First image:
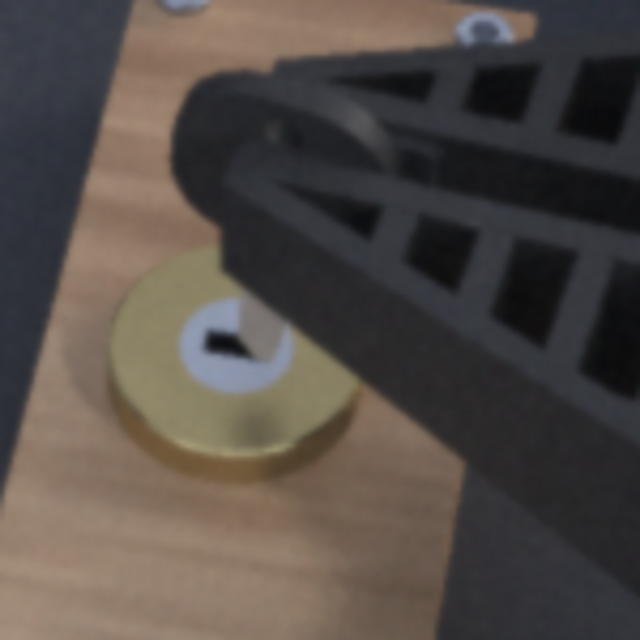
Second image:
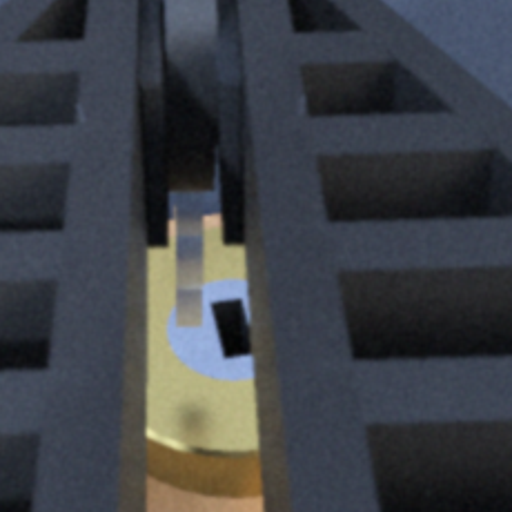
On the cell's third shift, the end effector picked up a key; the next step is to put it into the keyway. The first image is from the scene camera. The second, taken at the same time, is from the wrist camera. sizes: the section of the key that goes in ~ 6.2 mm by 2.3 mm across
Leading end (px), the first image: (267, 352)
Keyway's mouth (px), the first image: (236, 345)
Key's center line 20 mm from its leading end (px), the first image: (277, 234)
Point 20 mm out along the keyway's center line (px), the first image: (242, 233)
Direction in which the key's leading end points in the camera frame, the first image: [-0.06, 0.69, 0.72]
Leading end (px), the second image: (189, 318)
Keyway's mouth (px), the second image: (232, 328)
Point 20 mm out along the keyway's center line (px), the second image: (230, 159)
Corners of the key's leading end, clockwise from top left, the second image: (176, 310), (202, 310), (202, 326), (176, 326)
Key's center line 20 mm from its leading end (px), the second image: (188, 139)
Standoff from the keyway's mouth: 6.2 mm
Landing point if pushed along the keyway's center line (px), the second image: (191, 368)
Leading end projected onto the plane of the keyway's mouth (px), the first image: (265, 386)
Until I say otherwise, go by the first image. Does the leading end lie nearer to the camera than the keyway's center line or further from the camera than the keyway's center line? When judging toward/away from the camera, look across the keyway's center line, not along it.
Nearer
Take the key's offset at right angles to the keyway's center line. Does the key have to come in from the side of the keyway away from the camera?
No
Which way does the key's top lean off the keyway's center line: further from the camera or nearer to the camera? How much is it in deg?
Further, 1 degree
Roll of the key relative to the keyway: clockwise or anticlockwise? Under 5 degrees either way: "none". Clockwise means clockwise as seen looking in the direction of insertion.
Clockwise
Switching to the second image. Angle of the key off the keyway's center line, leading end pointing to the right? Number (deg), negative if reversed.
-2
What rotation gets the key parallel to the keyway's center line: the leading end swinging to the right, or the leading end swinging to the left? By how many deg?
Right, 2 degrees
